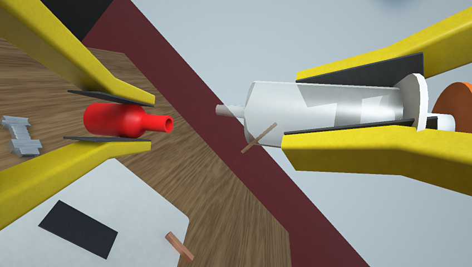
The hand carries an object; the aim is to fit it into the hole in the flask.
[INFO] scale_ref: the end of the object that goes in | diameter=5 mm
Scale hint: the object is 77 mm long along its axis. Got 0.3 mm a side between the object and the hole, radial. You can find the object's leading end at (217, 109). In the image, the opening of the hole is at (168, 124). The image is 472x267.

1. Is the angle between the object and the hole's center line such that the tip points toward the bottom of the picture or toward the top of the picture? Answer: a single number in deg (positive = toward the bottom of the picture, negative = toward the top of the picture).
-2
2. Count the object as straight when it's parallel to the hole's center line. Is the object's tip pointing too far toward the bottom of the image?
No
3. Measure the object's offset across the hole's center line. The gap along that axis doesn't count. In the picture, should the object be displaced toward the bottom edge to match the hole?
Yes
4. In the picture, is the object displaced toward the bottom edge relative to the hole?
No
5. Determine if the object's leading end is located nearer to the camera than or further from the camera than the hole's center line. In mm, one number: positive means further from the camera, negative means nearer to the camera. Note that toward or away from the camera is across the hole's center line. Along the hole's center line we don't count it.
-9.7
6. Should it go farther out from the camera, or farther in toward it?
Farther out from the camera, 9.7 mm.
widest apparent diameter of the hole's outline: 12 px
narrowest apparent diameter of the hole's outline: 7 px
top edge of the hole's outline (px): (169, 118)
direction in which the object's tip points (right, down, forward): [-0.94, -0.11, 0.32]
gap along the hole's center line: 29.0 mm
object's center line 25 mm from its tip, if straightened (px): (280, 112)
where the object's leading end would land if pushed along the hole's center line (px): (156, 106)
